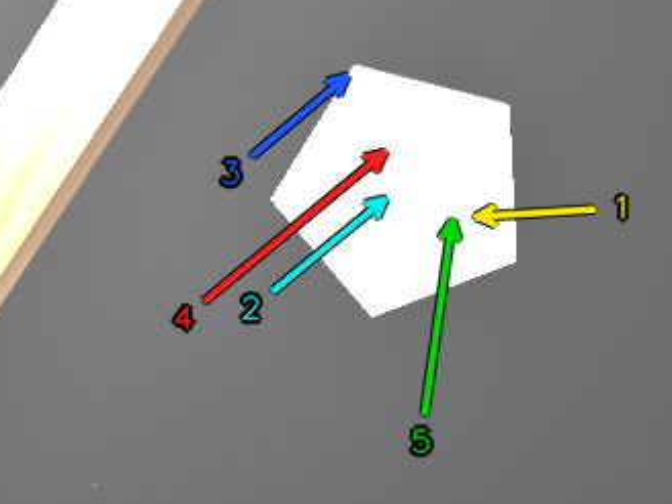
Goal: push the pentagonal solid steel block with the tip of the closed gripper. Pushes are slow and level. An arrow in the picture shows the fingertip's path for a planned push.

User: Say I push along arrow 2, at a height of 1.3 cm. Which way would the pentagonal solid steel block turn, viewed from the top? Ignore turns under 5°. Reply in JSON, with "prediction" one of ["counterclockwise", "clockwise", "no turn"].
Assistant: {"prediction": "no turn"}
